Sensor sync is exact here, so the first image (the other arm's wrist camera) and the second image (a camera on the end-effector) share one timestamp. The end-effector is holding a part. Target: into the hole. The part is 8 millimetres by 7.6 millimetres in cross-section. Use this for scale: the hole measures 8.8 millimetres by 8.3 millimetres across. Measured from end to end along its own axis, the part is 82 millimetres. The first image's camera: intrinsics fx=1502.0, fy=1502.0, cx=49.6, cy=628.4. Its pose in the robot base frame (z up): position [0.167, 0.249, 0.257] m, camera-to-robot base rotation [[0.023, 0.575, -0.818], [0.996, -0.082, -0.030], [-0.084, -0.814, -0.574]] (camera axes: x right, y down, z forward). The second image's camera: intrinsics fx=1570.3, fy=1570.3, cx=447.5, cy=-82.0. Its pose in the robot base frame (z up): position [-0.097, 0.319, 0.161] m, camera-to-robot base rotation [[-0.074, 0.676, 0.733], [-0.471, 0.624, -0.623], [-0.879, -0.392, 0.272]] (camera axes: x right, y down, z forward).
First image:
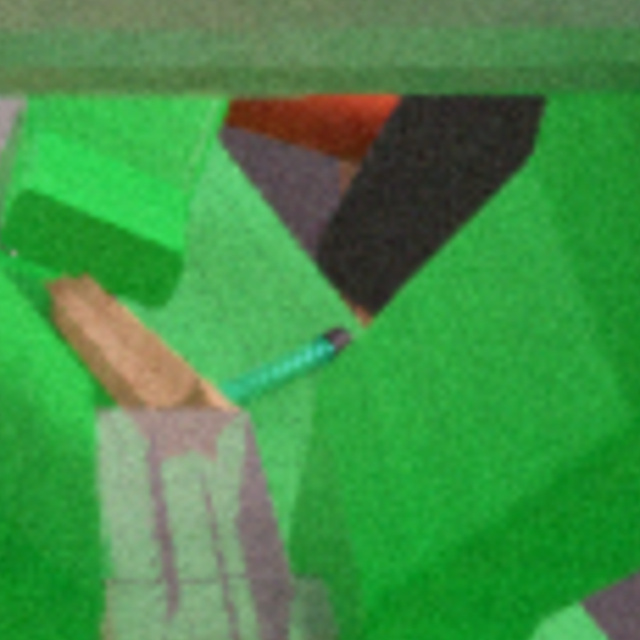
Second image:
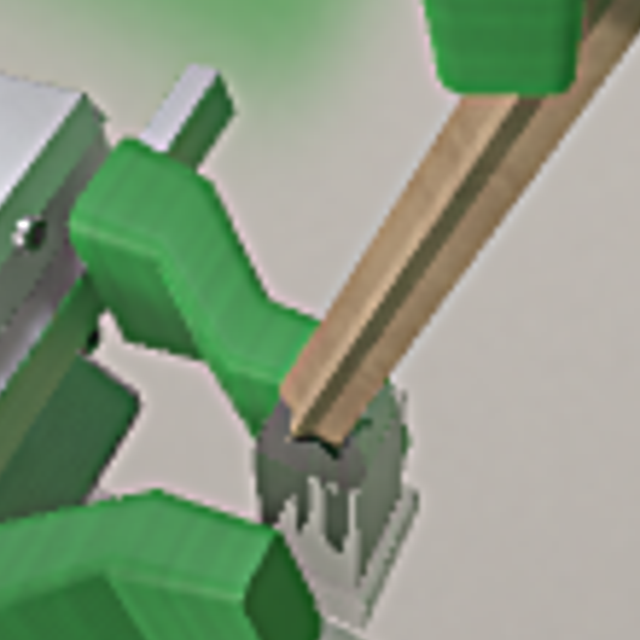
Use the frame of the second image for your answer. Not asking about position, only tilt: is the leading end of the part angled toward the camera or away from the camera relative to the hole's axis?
Away
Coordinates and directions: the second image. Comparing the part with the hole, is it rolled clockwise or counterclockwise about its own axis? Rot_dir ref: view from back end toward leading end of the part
Counterclockwise
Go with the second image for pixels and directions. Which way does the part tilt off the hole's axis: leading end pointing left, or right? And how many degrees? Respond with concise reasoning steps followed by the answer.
Leading end at (316, 409)
50 mm back along its center line: (499, 138)
If it were straight, that would be at (301, 100)
The difference has a component of 196.8 px right
At about 13.16 px/mm, that's 196.8 / 13.16 = 15.0 mm
Its back end leans asin(15.0 / 50) = 17° that way, so its leading end points left
Answer: Left, 17°
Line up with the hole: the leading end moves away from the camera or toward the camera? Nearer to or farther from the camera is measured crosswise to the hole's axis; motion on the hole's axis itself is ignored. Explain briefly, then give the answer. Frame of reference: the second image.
The second image: leading end at (316, 409), hole at (330, 420)
The first image: leading end at (193, 424), hole at (168, 471)
Let g be the gap along the axis, d the offset away from the second image's camera, and s the offset to the right in the second image
s ≈ -1.4 mm
In the second image it looks 1.1 mm out along the axis: 0.44 g + 0.9 d + 0.01 s = 1.1
In the first image it looks 2.8 mm across the axis (right is positive): -0.77 d - 0.64 s = 2.8
Solving: g = 7.6 mm, d = -2.5 mm
Answer: Away
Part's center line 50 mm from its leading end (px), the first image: (105, 330)
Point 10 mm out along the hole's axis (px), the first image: (158, 412)
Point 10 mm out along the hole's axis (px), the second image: (328, 373)
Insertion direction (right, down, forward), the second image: [-0.04, 0.69, 0.72]
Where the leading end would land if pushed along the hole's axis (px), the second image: (317, 444)
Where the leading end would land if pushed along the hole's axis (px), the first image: (203, 471)
